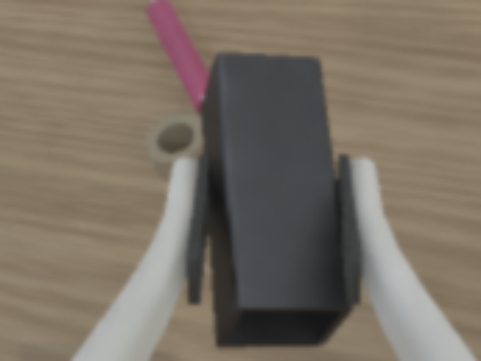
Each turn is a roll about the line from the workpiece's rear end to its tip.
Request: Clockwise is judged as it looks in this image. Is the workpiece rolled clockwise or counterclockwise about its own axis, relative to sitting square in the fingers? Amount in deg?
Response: 12.9° clockwise
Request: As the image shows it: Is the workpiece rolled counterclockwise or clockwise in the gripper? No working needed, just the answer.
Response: clockwise
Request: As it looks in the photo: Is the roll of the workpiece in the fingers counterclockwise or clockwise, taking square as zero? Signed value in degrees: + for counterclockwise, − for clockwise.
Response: -12.9
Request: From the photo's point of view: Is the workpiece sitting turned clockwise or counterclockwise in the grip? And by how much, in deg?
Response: 12.9° clockwise
